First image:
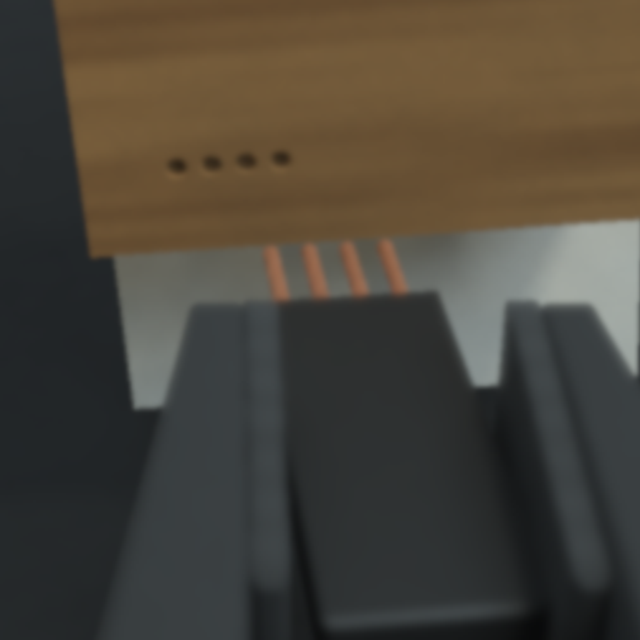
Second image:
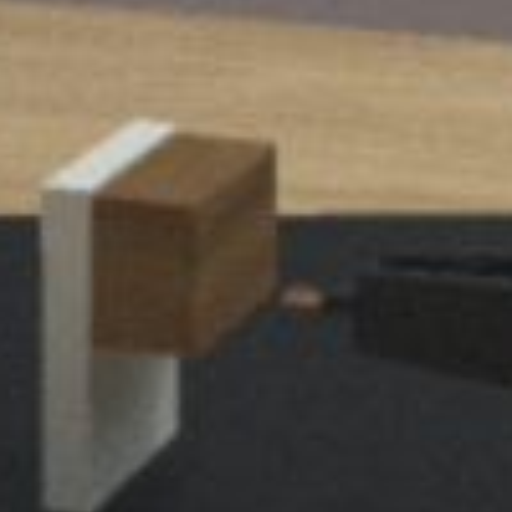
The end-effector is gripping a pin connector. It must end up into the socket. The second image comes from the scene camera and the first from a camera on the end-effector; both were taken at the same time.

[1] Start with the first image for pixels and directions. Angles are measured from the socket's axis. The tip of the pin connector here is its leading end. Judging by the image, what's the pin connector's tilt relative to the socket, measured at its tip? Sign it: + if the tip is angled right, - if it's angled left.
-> -6°
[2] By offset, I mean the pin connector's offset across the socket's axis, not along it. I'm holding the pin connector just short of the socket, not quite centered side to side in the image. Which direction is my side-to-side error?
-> Rightward.
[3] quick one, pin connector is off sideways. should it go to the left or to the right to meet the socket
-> to the left
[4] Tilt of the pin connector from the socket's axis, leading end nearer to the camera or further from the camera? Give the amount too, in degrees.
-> further, 3 degrees
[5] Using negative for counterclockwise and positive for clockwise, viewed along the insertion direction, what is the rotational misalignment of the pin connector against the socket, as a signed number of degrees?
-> +5°
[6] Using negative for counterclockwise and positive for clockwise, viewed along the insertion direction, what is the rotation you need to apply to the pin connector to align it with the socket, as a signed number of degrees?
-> -5°
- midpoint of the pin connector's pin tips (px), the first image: (327, 249)
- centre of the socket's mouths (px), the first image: (228, 164)
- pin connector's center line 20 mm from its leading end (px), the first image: (384, 450)
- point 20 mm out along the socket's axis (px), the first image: (229, 345)
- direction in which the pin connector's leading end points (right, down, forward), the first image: [-0.10, -0.37, 0.92]
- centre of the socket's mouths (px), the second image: (216, 303)
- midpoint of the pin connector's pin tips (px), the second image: (286, 297)
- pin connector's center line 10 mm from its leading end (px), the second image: (338, 298)
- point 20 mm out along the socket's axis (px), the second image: (318, 315)
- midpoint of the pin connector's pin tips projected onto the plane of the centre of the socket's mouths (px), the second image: (228, 290)
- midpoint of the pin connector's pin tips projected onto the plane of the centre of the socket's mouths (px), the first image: (318, 153)
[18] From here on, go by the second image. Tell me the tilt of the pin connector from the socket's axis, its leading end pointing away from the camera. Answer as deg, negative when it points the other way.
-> -5
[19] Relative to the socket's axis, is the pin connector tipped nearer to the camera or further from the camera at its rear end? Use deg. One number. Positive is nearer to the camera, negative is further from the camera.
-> -5
